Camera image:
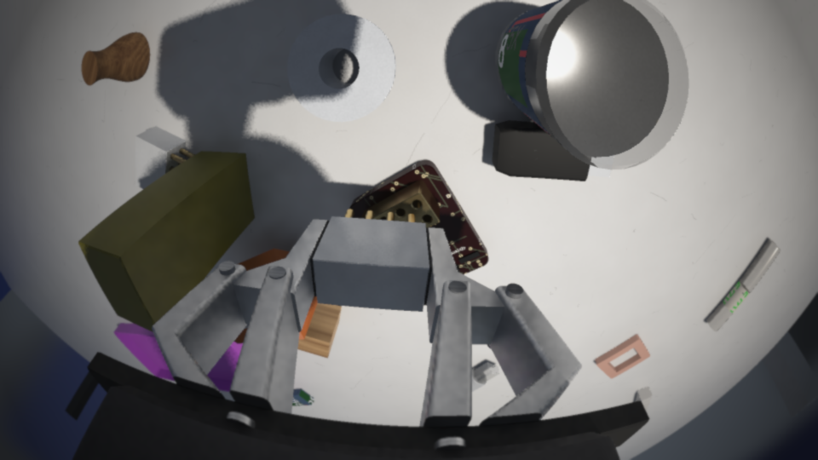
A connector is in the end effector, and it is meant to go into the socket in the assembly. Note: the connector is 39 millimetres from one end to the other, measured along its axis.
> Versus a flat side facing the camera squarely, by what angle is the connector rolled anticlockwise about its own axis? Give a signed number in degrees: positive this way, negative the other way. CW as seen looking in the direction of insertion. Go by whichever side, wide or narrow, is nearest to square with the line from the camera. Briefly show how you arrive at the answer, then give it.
Across its leading end, its midline runs from (347,221) to (413,226)
Square to the camera, that would run from (347,218) to (412,229)
So it's rolled about 6° anticlockwise
So: 6
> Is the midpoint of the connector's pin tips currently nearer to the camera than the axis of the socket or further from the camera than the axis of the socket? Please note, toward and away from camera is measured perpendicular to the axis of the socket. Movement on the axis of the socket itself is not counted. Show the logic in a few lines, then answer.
Leading end at (380,223), socket at (397,224)
Gap along the axis ≈ 7.5 mm
Pushed straight in, it lands at (383,214)
Its miss has a component of 5.9 px nearer to the camera
Scale that way ≈ 2.03 px/mm
Offset = 5.9 / 2.03 = 2.9 mm
So: Nearer
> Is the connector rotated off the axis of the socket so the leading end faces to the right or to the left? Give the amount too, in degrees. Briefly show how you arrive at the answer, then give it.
Leading end at (380,223)
30 mm back along its center line: (372,269)
If it were straight, that would be at (365,273)
The difference has a component of 6.3 px to the right
At about 3.15 px/mm, that's 6.3 / 3.15 = 2.0 mm
Its back end leans asin(2.0 / 30) = 4° that way, so its leading end points to the left
So: Left, 4°
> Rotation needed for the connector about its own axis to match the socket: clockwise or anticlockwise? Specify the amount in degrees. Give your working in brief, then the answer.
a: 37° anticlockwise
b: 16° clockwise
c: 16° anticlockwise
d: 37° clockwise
Across its leading end, its midline runs from (347,221) to (413,226)
Matched to the socket, that would run from (354,239) to (408,207)
So it's rolled about 37° clockwise
So: a
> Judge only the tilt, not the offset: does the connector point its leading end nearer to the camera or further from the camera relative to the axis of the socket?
Further
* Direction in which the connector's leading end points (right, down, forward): [0.00, -0.49, 0.87]
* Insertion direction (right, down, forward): [0.08, -0.54, 0.84]
